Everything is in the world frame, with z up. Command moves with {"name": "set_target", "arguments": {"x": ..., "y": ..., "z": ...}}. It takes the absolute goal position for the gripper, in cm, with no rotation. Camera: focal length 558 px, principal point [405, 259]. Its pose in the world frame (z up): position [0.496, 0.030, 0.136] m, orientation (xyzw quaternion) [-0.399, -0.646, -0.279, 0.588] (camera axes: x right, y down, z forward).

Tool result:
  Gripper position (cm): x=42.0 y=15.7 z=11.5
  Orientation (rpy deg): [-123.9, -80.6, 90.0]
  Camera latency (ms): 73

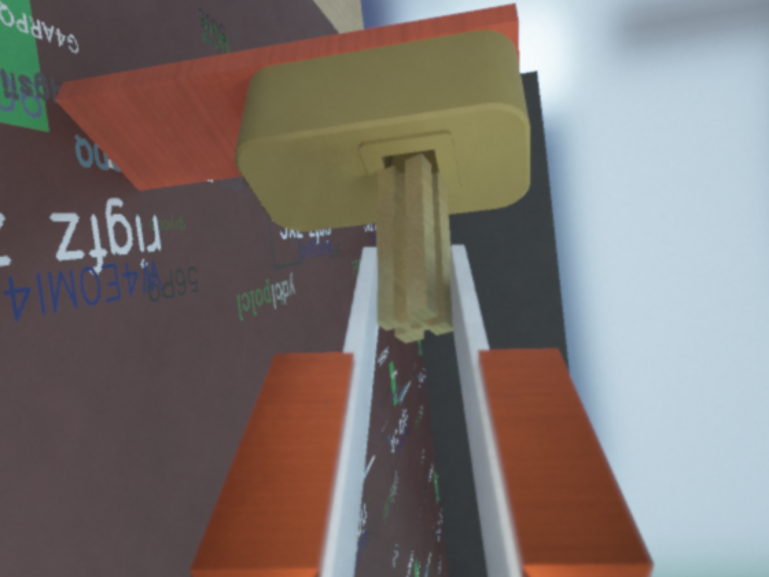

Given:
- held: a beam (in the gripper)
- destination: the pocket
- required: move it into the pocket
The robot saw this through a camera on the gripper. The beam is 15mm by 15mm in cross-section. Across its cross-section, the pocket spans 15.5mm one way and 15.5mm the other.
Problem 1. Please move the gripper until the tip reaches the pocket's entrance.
{"name": "set_target", "arguments": {"x": 42.0, "y": 15.5, "z": 11.5}}
